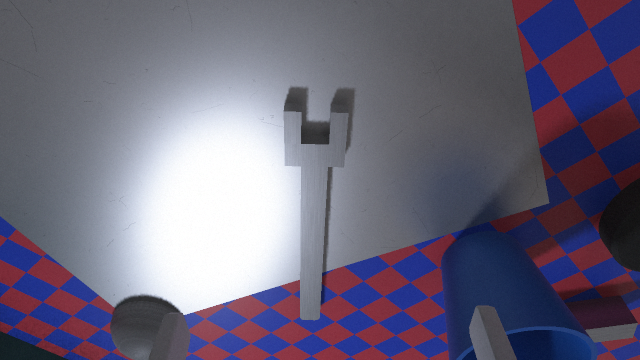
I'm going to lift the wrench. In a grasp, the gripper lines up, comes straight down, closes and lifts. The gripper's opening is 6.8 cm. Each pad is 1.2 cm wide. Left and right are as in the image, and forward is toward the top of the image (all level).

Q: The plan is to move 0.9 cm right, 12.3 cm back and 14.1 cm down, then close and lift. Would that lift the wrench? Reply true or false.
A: false

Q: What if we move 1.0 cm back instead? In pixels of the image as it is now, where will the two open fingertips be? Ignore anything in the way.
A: (193, 346) and (464, 341)

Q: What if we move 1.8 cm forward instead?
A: (171, 275) and (490, 267)
